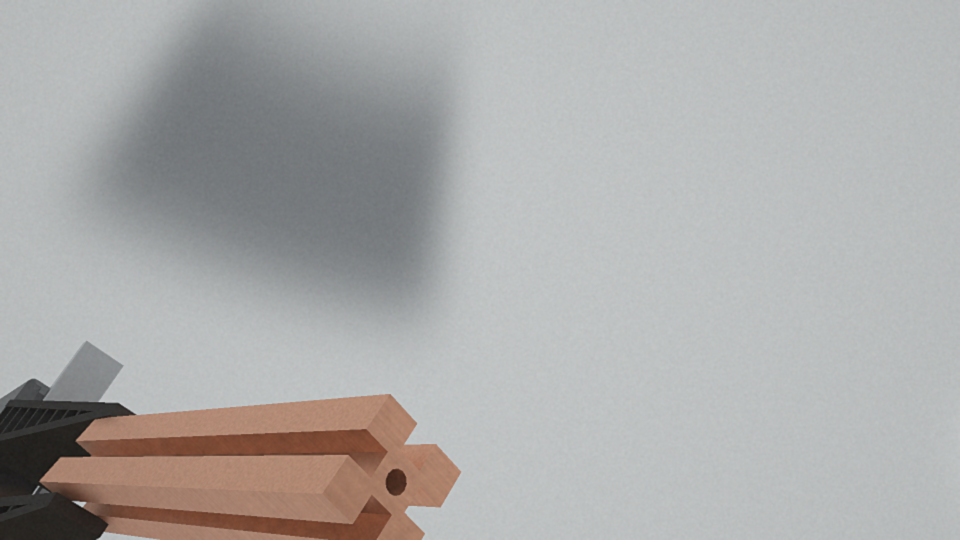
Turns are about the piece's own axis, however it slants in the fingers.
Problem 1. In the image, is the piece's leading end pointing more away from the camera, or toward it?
toward

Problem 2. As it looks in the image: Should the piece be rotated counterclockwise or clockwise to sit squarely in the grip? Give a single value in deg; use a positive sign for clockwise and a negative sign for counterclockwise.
-6.9
